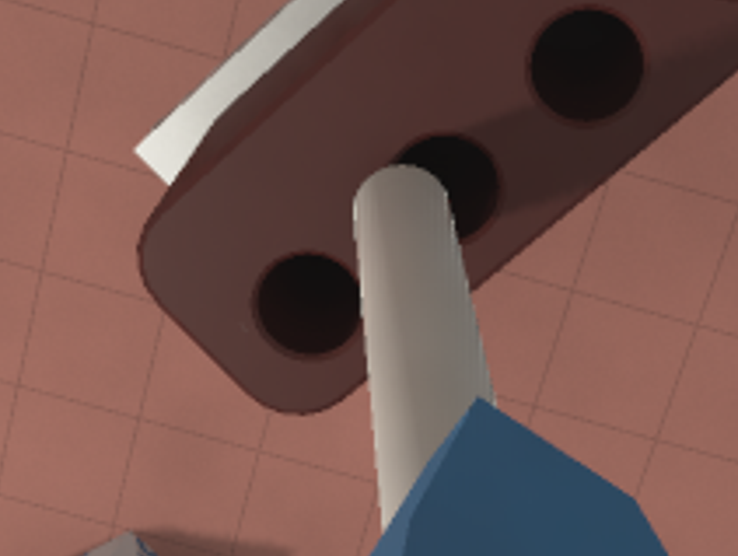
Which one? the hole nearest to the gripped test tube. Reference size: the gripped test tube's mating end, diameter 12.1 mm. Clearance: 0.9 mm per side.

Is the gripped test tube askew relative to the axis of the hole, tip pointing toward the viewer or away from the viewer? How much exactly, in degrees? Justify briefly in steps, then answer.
Tip at (401, 207)
50 mm back along its center line: (429, 384)
If it were straight, that would be at (375, 345)
The difference has a component of 32.4 px away from the viewer
At about 9.37 px/mm, that's 32.4 / 9.37 = 3.5 mm
Its tail end leans asin(3.5 / 50) = 4° that way, so its tip points toward the viewer
=> Toward, 4°
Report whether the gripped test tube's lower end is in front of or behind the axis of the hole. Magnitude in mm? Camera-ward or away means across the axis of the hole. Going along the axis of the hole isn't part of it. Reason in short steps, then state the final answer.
Tip at (401, 207), hole at (444, 190)
Gap along the axis ≈ 2.4 mm
Pushed straight in, it lands at (401, 202)
Its miss has a component of 17.7 px away from the viewer
Scale that way ≈ 7.6 px/mm
Offset = 17.7 / 7.6 = 2.3 mm
=> Behind, 2.3 mm
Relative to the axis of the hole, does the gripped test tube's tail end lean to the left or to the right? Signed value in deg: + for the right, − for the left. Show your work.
Tip at (401, 207)
50 mm back along its center line: (429, 384)
If it were straight, that would be at (375, 345)
The difference has a component of 58.8 px to the right
At about 10.05 px/mm, that's 58.8 / 10.05 = 5.9 mm
Its tail end leans asin(5.9 / 50) = 7° that way, so its tip points to the left
=> 7
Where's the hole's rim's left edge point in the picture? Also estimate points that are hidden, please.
(389, 183)
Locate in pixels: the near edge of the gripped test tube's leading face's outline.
(406, 167)
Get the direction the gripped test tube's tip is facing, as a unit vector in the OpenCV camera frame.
[-0.04, -0.43, 0.90]
